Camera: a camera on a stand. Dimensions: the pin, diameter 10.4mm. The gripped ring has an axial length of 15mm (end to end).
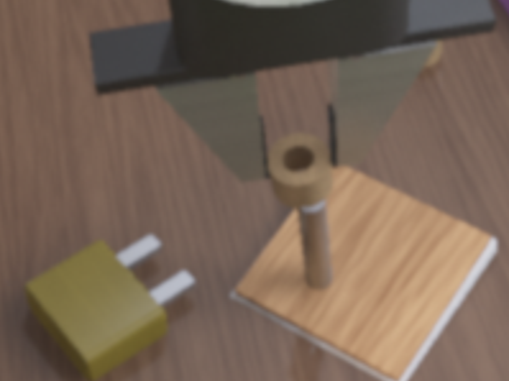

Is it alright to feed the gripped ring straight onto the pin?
No. Tilt the gripped ring's rear end 2° to the right, pivoting on its leading end. Shift the gripped ring 2 mm to the right and 5 mm away from the viewer. Then push it straight on.

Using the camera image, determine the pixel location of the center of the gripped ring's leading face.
(302, 183)

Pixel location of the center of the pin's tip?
(310, 199)

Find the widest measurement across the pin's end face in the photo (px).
30

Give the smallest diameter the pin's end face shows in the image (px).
25

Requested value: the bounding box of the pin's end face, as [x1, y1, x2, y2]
[295, 186, 325, 211]

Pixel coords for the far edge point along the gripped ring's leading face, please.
(300, 158)

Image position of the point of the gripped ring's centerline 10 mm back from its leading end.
(299, 166)

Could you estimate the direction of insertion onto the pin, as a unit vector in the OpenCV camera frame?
[0.11, 0.63, 0.77]

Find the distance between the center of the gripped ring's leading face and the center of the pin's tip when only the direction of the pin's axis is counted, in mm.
17

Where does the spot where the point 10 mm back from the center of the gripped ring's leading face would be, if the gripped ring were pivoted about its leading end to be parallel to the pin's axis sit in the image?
(300, 166)

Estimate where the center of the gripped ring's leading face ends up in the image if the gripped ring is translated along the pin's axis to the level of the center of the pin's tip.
(305, 211)
